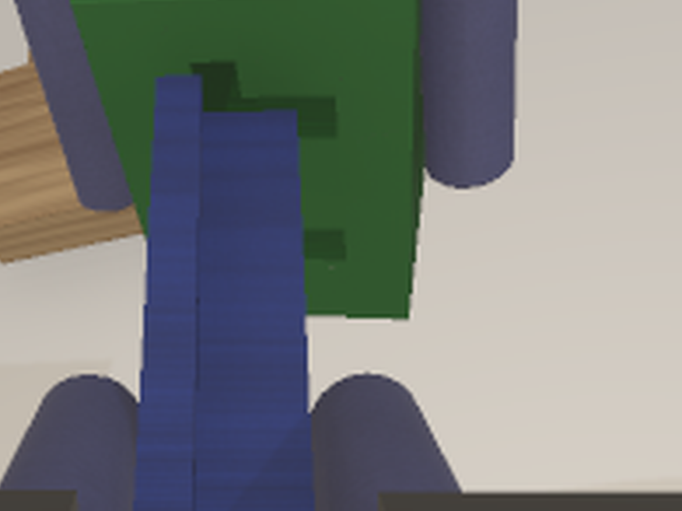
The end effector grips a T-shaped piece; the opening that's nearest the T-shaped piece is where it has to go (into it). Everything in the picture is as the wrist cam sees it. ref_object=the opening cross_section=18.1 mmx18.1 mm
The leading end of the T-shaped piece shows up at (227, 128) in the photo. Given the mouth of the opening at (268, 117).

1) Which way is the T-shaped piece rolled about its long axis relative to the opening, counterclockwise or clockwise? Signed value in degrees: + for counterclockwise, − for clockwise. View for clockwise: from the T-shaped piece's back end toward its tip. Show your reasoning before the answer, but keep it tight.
Across its tip, its midline runs from (165, 129) to (290, 127)
Matched to the opening, that would run from (166, 136) to (290, 119)
So it's rolled about 8° clockwise
Answer: -8
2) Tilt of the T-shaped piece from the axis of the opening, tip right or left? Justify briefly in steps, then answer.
Tip at (227, 128)
50 mm back along its center line: (226, 453)
If it were straight, that would be at (152, 457)
The difference has a component of 71.7 px right
At about 9.14 px/mm, that's 71.7 / 9.14 = 7.8 mm
Its back end leans asin(7.8 / 50) = 9° that way, so its tip points left
Answer: Left
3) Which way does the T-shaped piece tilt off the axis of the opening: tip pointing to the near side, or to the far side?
Far side
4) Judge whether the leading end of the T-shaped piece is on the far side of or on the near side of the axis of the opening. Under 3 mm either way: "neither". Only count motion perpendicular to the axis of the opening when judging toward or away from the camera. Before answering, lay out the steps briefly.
Tip at (227, 128), opening at (268, 117)
Gap along the axis ≈ 2.1 mm
Pushed straight in, it lands at (230, 116)
Its miss has a component of 7.0 px to the far side
Scale that way ≈ 5.83 px/mm
Offset = 7.0 / 5.83 = 1.2 mm
Answer: neither
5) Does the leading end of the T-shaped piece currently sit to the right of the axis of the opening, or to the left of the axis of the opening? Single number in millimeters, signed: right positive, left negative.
-4.9
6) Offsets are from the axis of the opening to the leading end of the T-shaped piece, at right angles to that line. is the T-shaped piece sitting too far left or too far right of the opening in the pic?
too far left
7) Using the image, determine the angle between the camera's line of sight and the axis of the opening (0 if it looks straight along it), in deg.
44 deg
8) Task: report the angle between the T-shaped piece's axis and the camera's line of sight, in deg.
41 deg
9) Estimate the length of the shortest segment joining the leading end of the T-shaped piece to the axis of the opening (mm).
5.1 mm
